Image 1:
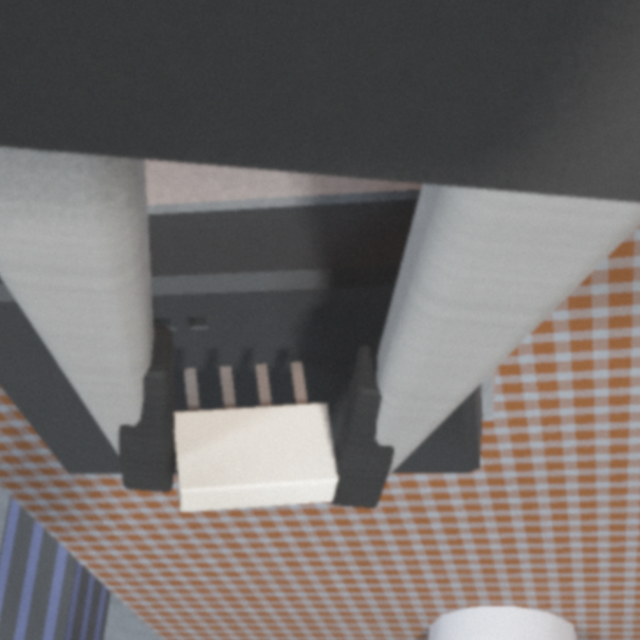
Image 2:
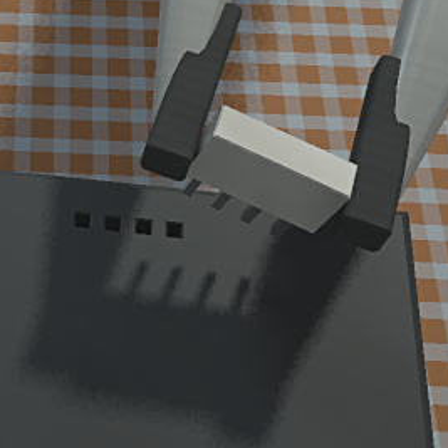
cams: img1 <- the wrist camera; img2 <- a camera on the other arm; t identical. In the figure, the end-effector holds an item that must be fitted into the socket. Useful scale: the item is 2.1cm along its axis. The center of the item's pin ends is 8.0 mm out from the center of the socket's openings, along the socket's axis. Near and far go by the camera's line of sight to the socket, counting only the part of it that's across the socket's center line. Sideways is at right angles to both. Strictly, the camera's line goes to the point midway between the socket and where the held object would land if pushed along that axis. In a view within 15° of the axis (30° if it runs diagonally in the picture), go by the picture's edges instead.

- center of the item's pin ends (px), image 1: (243, 368)
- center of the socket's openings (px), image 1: (148, 325)
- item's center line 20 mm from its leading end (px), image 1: (257, 492)
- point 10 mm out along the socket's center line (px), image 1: (139, 384)
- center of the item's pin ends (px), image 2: (230, 211)
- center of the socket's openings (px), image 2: (128, 225)
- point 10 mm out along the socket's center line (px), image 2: (134, 197)
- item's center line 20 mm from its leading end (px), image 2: (284, 152)
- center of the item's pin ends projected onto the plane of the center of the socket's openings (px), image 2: (222, 233)
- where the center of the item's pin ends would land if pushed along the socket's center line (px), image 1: (248, 320)
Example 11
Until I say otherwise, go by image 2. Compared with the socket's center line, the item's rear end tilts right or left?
right
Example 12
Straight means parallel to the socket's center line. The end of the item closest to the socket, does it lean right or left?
It leans left.
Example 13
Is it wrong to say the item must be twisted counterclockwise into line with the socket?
No
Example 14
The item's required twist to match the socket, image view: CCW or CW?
CCW
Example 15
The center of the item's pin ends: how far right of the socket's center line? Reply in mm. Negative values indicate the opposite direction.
15.0
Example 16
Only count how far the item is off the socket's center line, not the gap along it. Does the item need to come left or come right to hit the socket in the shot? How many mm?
Left, 15.0 mm
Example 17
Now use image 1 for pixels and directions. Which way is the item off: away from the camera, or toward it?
toward
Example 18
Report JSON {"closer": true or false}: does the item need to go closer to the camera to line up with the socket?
{"closer": false}
